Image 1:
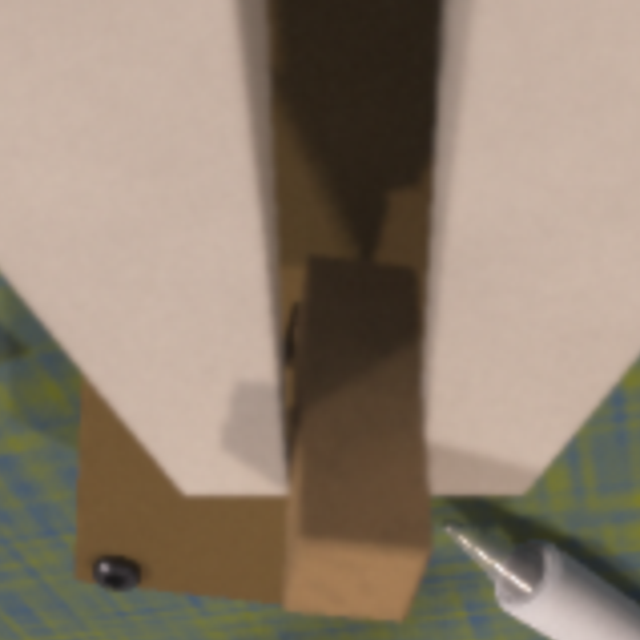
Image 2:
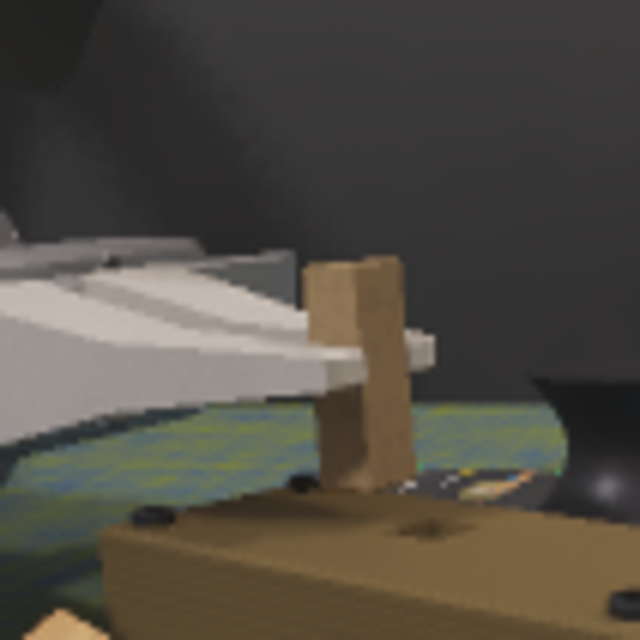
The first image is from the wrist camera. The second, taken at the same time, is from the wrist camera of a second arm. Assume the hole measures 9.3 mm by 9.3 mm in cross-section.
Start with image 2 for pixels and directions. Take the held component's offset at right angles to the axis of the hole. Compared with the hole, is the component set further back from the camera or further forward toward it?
Further back

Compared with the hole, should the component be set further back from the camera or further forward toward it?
Further forward

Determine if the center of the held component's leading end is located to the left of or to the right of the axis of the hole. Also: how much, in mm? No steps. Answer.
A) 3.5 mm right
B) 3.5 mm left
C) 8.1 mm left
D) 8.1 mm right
C

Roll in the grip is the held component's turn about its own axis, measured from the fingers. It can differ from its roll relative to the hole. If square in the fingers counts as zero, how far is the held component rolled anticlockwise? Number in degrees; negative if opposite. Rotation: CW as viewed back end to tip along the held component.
-10
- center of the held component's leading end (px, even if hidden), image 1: [353, 296]
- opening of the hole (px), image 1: [333, 342]
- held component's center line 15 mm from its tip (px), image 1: [354, 429]
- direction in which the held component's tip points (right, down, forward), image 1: [0.00, -0.84, 0.54]
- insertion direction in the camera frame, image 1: [0.00, -0.87, 0.50]
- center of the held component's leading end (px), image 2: [369, 485]
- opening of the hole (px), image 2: [433, 529]
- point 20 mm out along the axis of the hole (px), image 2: [426, 373]
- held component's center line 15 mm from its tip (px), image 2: [360, 371]
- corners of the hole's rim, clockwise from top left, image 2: [382, 532], [432, 519], [484, 527], [434, 540]
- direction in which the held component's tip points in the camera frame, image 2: [0.07, 0.98, 0.17]
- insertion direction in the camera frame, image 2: [0.03, 0.98, 0.19]
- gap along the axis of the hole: 4.7 mm
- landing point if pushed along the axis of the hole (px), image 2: [371, 520]
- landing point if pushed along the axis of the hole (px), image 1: [354, 259]
